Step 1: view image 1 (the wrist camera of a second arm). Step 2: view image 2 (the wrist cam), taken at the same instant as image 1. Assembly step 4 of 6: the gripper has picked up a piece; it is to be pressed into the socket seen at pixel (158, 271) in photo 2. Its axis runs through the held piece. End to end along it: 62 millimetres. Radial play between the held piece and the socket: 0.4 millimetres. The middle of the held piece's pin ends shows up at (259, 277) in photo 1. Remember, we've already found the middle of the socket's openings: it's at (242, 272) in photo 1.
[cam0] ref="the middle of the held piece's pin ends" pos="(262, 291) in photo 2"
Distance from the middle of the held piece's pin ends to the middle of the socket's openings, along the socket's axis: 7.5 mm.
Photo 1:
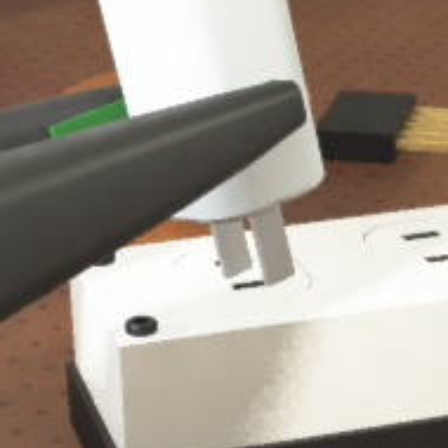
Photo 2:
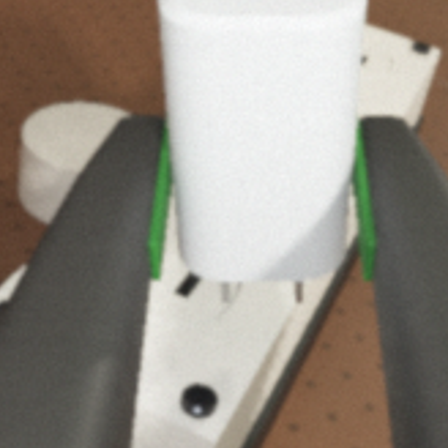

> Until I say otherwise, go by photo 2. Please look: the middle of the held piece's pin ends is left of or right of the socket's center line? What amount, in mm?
19 mm right
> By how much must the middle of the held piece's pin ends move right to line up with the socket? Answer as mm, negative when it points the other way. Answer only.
-19
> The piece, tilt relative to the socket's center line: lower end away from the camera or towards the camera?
Away
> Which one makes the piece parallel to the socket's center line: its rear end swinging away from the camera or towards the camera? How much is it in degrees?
7° away
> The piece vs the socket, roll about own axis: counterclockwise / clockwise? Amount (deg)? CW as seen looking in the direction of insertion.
22° counterclockwise
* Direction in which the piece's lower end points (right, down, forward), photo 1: [0.24, 0.90, 0.36]
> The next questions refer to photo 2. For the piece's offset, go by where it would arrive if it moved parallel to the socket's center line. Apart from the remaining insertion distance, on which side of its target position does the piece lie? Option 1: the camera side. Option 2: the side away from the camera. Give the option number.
1
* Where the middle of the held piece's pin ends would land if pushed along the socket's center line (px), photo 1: (259, 315)
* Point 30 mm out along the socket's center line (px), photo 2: (183, 137)
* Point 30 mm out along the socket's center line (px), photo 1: (238, 125)
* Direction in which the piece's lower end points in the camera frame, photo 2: [0.00, 0.79, 0.61]
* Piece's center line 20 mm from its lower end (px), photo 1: (234, 174)
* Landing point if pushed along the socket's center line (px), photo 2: (253, 322)
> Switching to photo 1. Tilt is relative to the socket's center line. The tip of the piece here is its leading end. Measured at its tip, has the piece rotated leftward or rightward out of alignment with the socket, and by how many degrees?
Rightward, 12°
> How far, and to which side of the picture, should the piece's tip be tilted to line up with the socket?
12° to the left
